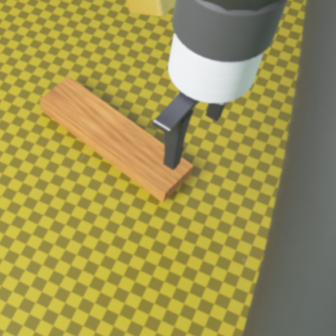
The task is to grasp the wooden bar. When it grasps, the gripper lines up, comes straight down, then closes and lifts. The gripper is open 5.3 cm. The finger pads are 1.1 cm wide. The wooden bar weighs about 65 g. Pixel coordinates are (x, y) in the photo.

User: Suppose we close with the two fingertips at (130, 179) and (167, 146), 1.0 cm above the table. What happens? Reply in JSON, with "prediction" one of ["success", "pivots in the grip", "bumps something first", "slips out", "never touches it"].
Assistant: {"prediction": "success"}
